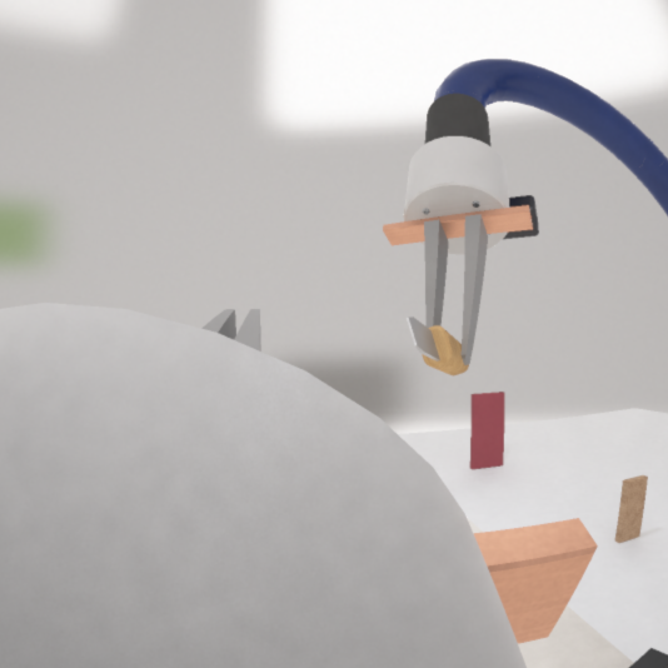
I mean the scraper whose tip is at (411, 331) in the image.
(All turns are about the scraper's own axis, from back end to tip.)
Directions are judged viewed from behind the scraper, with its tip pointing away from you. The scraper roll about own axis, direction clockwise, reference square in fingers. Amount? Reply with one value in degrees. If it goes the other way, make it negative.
18

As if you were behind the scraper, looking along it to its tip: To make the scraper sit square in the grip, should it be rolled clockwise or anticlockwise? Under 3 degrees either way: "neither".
Anticlockwise

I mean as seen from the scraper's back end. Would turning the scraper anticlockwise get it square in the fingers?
Yes

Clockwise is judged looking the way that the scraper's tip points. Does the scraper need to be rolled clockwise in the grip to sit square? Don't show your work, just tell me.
No
